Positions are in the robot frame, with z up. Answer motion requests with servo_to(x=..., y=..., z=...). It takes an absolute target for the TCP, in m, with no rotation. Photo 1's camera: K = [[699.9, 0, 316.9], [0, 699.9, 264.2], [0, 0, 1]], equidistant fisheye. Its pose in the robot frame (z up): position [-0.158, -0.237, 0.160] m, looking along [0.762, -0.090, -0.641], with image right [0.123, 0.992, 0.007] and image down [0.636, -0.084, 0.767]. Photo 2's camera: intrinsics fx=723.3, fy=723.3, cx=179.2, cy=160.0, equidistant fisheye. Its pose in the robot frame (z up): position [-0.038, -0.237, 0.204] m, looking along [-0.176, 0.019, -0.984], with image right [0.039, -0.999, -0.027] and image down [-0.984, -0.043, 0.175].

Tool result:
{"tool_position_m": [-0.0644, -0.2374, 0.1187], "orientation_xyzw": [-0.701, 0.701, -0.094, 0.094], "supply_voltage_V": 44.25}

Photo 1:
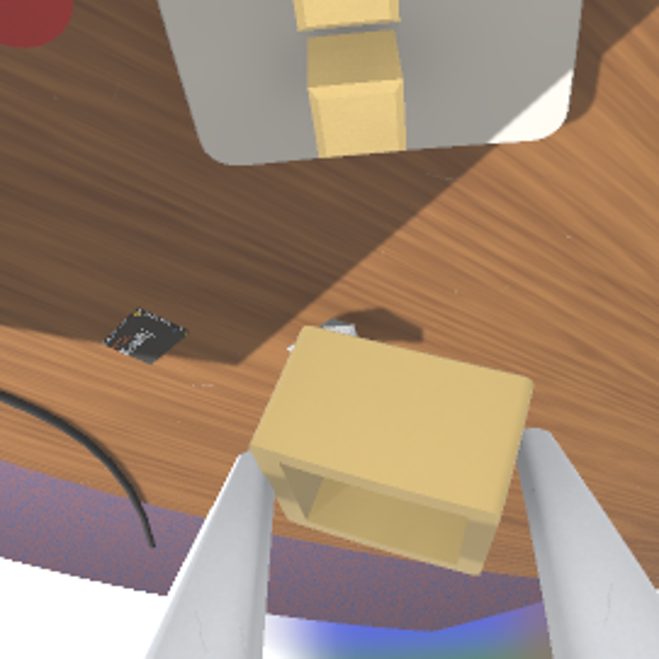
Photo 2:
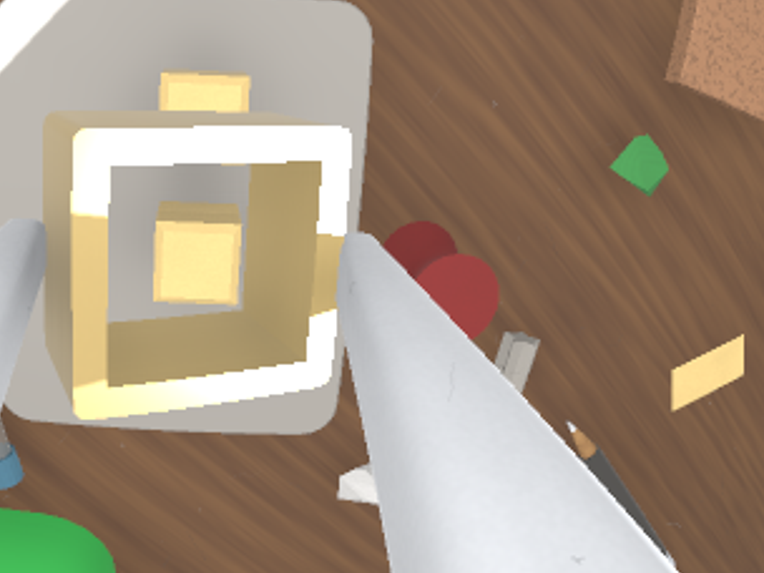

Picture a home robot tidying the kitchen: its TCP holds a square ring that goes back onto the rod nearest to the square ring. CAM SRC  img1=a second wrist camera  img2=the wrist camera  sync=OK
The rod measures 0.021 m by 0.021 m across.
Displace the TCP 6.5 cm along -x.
servo_to(x=-0.1294, y=-0.2374, z=0.1187)
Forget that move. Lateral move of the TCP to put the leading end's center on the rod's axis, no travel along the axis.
servo_to(x=-0.0582, y=-0.2430, z=0.1187)
